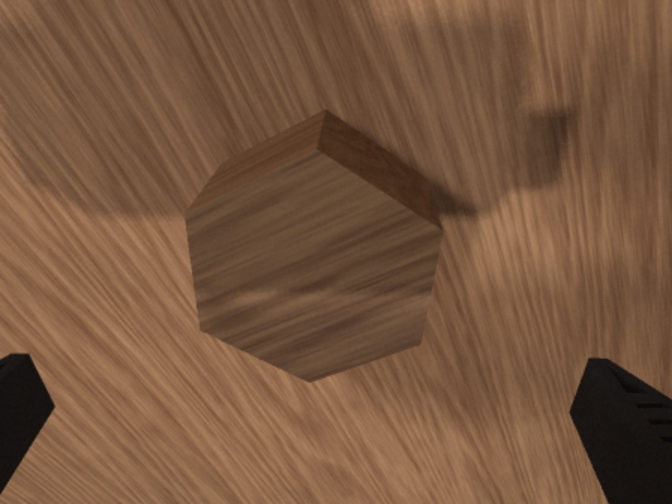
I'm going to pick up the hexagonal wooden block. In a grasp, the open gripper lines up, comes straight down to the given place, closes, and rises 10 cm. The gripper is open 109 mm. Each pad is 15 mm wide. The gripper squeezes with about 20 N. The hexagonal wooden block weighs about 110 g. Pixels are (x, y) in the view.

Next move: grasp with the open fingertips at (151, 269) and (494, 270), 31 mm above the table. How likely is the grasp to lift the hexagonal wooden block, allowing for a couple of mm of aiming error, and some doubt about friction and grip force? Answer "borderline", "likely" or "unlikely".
likely
